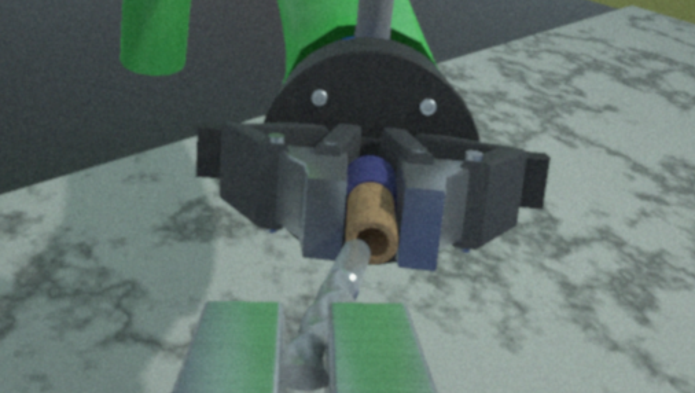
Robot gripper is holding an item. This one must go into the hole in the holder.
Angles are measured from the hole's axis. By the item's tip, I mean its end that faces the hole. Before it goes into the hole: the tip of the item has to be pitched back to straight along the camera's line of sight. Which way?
Toward the lens
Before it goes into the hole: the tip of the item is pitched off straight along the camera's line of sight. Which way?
Away from the lens
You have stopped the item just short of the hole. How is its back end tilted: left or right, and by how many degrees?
Left, 4°
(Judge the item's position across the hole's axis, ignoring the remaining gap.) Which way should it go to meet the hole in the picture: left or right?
Right
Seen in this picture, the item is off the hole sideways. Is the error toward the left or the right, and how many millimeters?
Toward the left, 4 mm
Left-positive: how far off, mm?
4 mm
